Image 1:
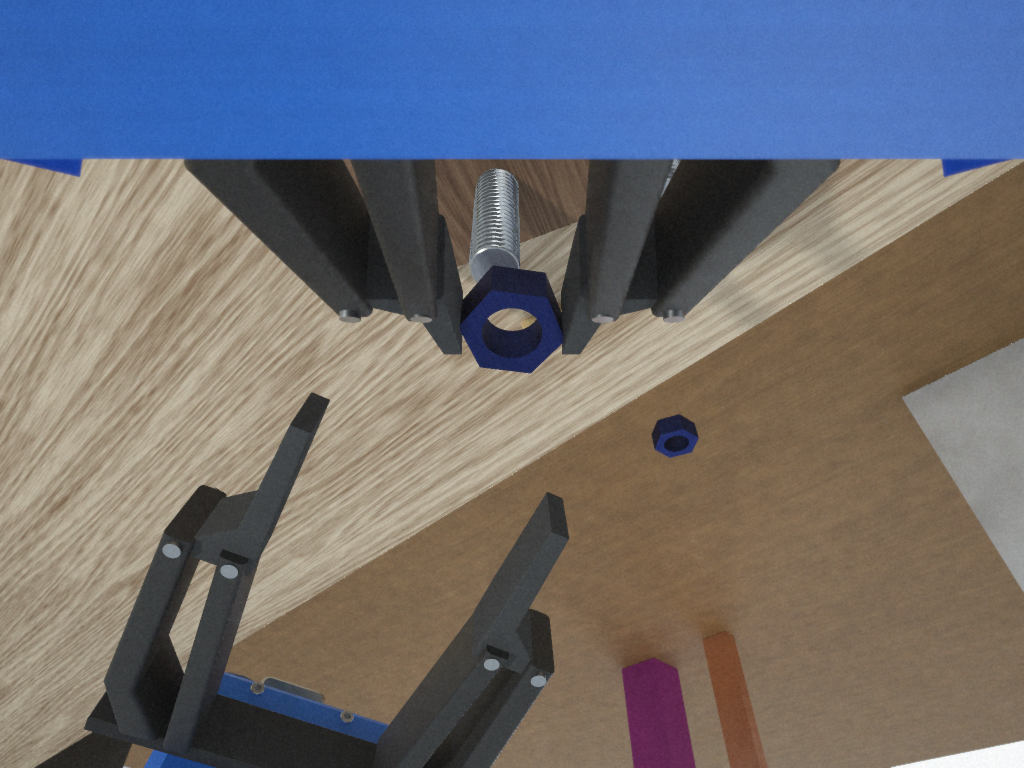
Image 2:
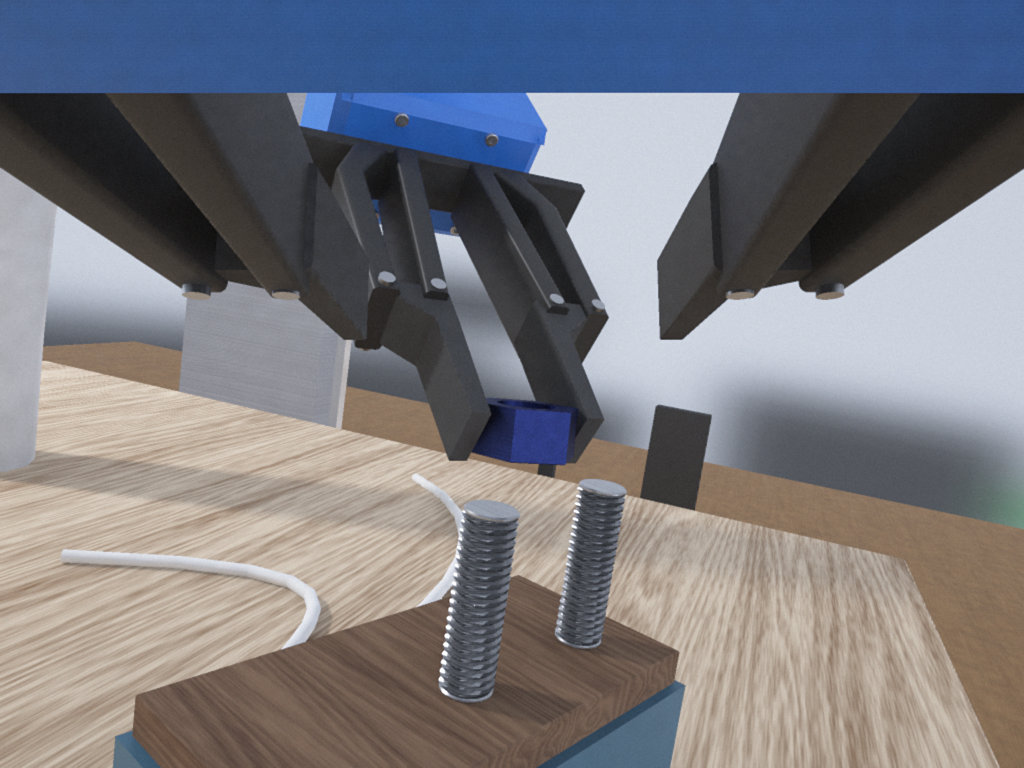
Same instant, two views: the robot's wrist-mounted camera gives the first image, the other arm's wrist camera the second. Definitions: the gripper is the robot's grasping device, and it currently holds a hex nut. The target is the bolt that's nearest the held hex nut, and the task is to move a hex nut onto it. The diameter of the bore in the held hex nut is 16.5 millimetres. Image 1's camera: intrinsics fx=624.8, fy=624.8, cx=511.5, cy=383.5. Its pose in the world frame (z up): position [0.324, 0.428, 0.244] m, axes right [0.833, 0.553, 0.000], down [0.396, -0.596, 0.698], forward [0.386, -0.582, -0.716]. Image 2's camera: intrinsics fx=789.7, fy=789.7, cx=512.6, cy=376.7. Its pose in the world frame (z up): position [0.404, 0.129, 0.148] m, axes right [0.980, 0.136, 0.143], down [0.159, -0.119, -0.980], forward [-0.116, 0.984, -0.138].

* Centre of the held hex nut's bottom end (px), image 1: [512, 307]
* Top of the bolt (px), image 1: [494, 269]
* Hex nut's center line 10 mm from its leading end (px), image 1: [512, 326]
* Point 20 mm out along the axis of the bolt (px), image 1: [492, 309]
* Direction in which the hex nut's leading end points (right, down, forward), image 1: [0.00, -0.63, 0.77]
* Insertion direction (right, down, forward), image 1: [0.00, -0.70, 0.72]
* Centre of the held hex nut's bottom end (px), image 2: [522, 455]
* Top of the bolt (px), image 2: [491, 508]
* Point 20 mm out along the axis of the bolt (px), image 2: [502, 436]
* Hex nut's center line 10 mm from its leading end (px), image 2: [526, 418]
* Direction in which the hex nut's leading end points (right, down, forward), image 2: [-0.10, 0.99, 0.06]
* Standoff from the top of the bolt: 15.8 mm
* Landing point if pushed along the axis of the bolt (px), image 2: [513, 511]
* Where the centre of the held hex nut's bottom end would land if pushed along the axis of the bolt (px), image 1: [512, 276]
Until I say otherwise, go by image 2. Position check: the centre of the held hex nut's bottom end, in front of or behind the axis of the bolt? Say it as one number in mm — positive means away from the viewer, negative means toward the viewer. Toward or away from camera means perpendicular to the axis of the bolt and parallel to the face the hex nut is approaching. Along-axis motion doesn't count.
+0.3
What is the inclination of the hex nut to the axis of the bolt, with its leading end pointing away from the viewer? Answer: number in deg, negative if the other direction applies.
-4.4
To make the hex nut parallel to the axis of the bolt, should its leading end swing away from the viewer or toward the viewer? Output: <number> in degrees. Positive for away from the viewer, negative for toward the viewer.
+4.4
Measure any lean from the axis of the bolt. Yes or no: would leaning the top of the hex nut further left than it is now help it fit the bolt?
no
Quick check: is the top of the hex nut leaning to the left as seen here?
Yes.
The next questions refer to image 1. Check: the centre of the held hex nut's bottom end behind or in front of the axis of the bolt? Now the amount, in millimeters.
Behind, 2.3 mm
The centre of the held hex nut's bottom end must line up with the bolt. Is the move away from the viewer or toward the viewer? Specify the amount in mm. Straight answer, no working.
Toward, 2.3 mm
